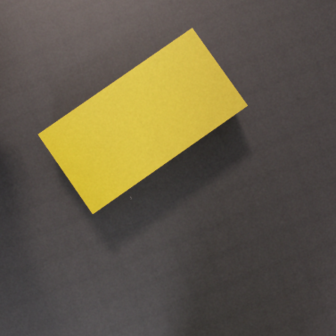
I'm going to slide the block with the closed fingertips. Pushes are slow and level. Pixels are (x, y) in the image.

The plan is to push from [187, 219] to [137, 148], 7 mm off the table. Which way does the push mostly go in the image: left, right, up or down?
up

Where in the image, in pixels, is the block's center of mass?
[143, 123]

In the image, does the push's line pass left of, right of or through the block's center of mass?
Left of it

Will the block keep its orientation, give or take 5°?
No.
